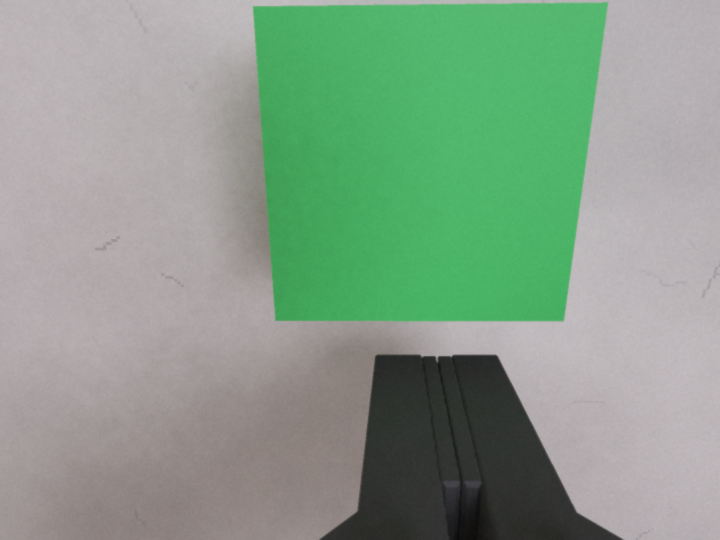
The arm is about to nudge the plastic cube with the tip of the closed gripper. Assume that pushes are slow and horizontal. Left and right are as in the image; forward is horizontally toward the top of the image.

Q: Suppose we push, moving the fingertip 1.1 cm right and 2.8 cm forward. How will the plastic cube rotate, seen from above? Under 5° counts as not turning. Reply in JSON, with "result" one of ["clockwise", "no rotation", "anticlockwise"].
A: {"result": "anticlockwise"}
